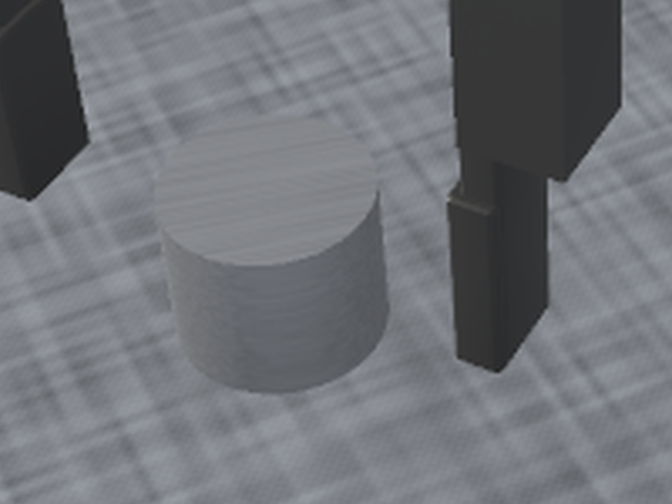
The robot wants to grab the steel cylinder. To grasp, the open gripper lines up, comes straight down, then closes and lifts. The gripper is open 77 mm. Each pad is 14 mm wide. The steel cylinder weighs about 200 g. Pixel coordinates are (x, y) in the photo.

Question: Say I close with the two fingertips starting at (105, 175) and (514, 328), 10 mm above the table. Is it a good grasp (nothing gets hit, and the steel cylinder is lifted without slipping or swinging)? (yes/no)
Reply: yes
